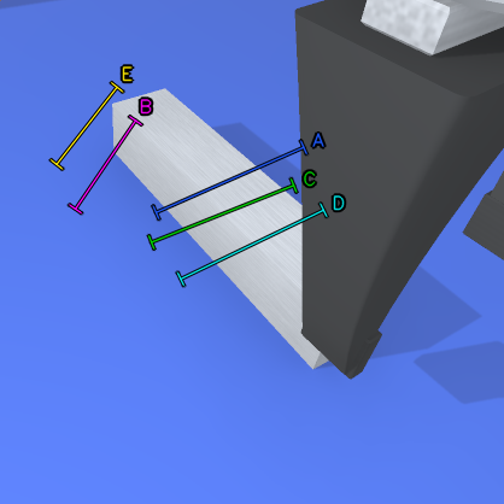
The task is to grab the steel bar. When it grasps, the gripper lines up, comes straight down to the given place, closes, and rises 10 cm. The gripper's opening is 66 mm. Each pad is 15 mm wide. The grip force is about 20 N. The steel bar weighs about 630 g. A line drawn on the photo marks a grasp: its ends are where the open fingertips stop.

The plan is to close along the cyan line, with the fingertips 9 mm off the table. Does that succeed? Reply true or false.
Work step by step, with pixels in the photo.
Open fingertips: (180, 279) and (323, 210)
Way in: clear.
The fingers overlap it by 15 mm from their tips.
Width at the pads: 26 mm
Once gripped, the pads press on it head-on.
Weight: about 630 g
Center of mass: (226, 205), 18 mm horizontally from the middle of where it's gripped
The pads can hold that.
Answer: true
